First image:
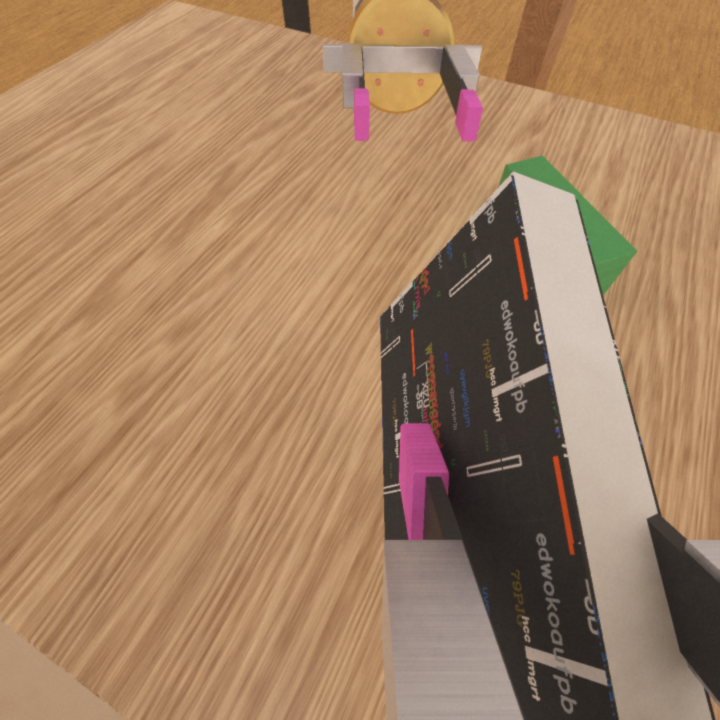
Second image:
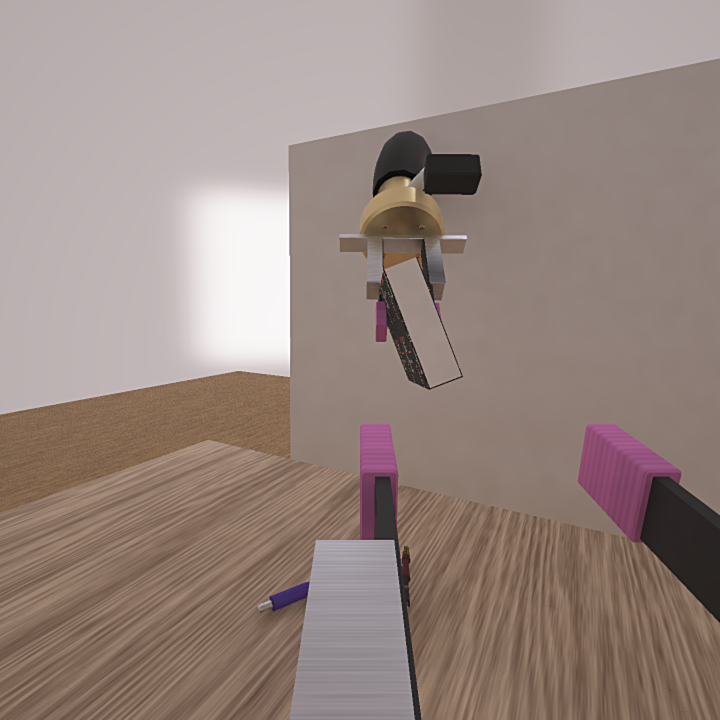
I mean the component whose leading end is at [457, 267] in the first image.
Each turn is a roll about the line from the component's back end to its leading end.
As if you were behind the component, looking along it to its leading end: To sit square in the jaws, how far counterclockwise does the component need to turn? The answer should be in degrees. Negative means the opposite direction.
22

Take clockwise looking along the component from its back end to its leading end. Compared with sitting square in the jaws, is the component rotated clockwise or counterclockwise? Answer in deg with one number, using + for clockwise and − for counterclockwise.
22

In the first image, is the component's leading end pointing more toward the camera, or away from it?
away

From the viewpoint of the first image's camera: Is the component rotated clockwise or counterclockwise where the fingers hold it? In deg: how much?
22 degrees clockwise

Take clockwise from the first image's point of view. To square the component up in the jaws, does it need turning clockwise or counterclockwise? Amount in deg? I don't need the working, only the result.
22 degrees counterclockwise
